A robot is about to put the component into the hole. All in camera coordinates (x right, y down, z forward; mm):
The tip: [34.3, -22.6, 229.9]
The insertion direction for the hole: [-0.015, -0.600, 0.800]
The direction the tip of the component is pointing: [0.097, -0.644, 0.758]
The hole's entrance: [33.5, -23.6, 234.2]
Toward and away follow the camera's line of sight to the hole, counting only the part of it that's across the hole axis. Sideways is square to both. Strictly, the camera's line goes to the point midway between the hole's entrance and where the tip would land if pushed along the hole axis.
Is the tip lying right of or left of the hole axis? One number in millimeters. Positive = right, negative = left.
1

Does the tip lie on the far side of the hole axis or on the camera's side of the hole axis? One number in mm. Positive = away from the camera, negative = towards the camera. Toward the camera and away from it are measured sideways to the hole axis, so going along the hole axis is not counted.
-1

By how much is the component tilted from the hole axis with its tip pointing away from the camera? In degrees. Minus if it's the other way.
-1

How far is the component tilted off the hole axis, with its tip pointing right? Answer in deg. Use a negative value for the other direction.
7
